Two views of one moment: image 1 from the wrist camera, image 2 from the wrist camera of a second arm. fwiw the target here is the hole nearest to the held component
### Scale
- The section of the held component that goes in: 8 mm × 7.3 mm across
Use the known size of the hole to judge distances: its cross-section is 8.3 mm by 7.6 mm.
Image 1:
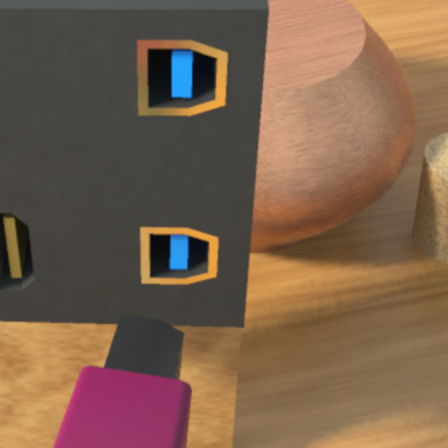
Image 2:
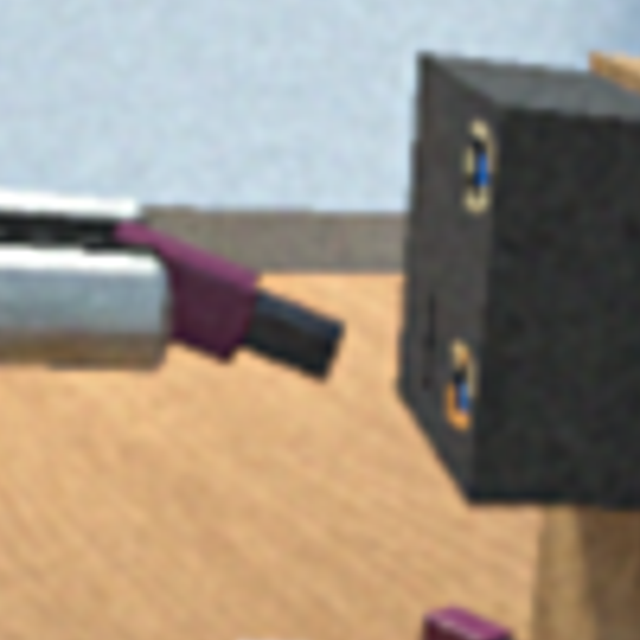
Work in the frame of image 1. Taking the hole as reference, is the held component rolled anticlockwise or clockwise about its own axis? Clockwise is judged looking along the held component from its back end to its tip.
Clockwise
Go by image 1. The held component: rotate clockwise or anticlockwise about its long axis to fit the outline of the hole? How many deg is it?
3° anticlockwise
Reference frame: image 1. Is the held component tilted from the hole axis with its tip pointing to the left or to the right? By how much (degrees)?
7° right
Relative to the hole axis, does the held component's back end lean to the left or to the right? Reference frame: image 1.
Left
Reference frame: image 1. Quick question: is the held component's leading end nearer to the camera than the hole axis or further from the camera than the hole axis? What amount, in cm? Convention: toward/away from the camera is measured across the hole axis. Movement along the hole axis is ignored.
0.25 cm nearer
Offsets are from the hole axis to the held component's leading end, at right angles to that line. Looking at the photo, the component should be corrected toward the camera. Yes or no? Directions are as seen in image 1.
No
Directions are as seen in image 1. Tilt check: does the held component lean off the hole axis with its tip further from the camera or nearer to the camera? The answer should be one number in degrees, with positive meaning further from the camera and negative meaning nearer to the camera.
18
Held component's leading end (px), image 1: (150, 347)
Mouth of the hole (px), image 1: (179, 256)
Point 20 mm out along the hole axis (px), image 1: (179, 387)
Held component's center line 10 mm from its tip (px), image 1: (136, 401)
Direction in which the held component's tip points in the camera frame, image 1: [0.19, -0.34, 0.92]
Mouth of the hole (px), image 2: (461, 387)
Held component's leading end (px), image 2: (335, 356)
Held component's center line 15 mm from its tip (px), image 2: (224, 311)
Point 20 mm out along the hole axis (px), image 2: (310, 380)
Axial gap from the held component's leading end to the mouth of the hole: 1.65 cm
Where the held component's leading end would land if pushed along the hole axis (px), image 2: (457, 362)
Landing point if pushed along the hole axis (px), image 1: (153, 242)
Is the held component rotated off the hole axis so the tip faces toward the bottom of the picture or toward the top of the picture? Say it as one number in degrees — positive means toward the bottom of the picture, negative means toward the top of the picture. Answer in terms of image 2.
19
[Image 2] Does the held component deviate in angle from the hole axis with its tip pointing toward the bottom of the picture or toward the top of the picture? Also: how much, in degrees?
19° down
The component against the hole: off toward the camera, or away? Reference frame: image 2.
away
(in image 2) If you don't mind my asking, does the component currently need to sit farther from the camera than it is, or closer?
closer
